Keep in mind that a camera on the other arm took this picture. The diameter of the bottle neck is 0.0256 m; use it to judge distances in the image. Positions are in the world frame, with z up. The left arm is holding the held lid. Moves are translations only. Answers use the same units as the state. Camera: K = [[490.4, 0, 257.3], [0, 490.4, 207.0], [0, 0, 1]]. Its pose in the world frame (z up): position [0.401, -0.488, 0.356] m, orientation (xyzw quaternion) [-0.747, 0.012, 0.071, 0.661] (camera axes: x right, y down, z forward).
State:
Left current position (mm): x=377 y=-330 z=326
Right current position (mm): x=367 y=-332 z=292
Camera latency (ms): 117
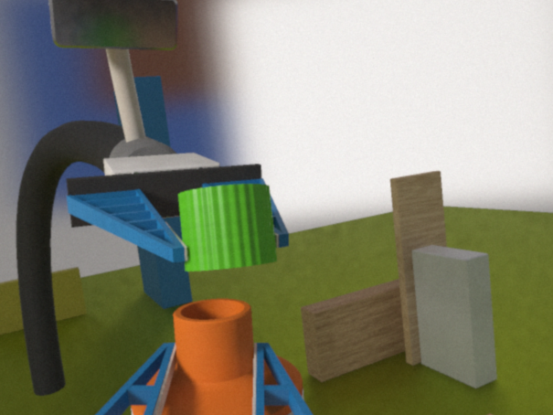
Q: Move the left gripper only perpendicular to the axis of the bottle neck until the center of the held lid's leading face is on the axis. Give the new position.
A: x=371 y=-336 z=327
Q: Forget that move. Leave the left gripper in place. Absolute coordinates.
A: x=377 y=-330 z=326
